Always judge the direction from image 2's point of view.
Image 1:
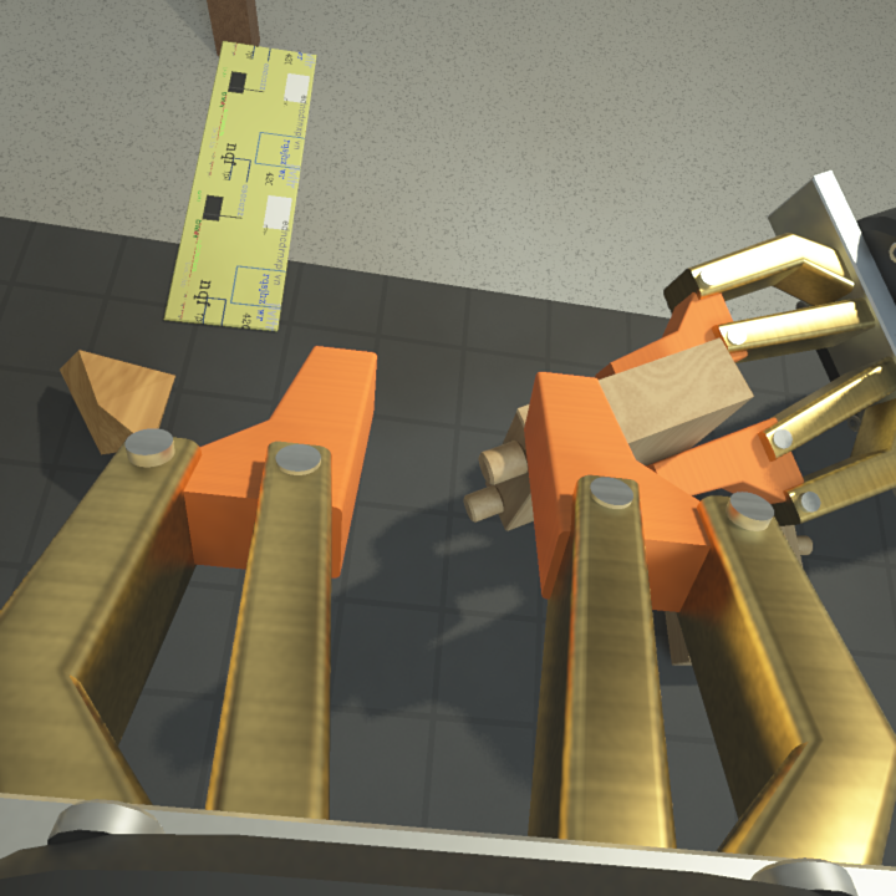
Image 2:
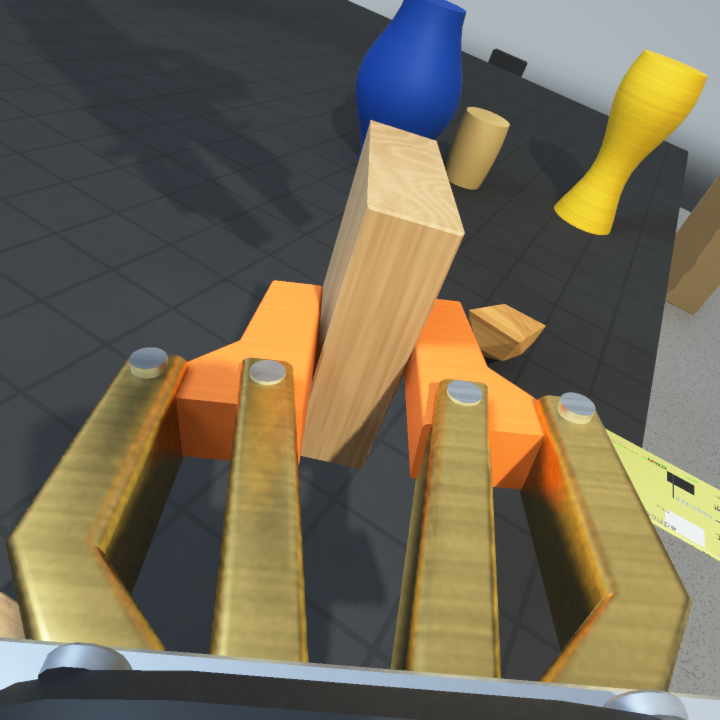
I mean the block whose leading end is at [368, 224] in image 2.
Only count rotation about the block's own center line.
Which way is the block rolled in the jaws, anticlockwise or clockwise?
clockwise
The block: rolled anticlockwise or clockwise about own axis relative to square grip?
clockwise
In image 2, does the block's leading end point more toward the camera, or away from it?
away
